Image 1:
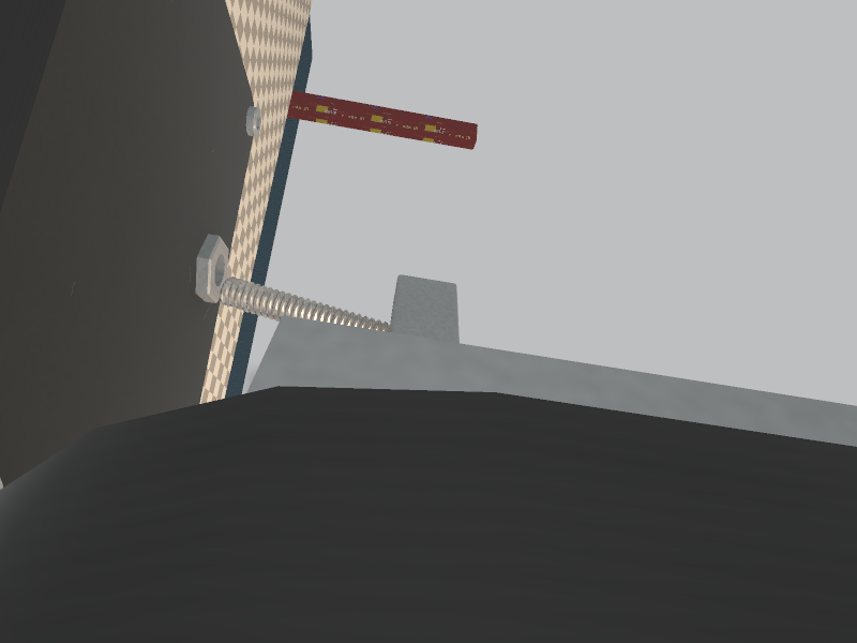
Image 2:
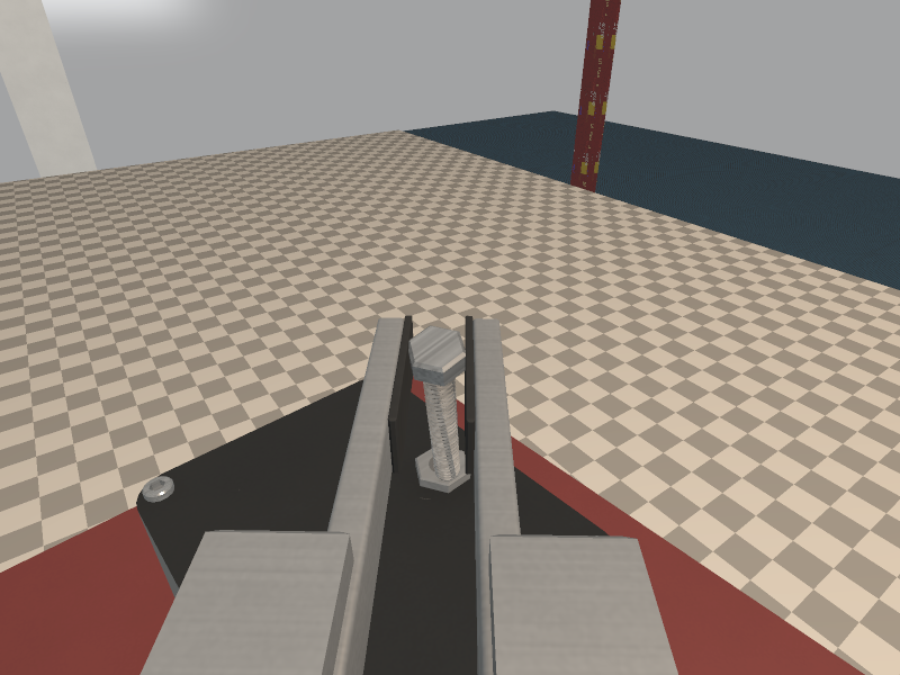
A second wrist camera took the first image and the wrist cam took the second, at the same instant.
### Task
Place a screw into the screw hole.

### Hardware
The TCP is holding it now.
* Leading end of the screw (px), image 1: (228, 290)
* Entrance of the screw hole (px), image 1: (219, 270)
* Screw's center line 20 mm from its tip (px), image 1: (321, 318)
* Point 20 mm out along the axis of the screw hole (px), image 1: (319, 284)
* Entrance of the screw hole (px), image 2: (442, 463)
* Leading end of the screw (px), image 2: (447, 469)
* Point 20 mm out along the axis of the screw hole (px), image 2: (441, 396)
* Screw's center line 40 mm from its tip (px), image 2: (437, 361)
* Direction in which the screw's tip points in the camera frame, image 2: [0.04, 0.65, 0.76]
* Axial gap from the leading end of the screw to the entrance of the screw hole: 0.003 m
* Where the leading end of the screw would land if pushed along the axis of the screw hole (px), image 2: (447, 479)
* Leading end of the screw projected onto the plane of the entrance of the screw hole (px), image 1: (212, 288)
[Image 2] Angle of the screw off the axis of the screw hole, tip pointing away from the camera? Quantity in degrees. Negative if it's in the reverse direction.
17.9
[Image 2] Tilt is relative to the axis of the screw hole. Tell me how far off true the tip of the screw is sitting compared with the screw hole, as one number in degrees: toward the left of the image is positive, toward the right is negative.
-2.4°
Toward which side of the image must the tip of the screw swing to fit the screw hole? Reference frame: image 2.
Left
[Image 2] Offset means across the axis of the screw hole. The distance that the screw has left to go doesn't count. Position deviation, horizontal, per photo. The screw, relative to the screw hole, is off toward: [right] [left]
Right
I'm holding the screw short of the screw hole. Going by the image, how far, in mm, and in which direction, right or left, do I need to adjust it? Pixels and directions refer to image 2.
1 mm, left
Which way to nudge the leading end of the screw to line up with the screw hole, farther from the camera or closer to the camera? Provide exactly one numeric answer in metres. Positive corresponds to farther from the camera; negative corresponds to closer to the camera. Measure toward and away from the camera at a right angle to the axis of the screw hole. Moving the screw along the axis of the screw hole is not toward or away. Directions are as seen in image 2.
0.005
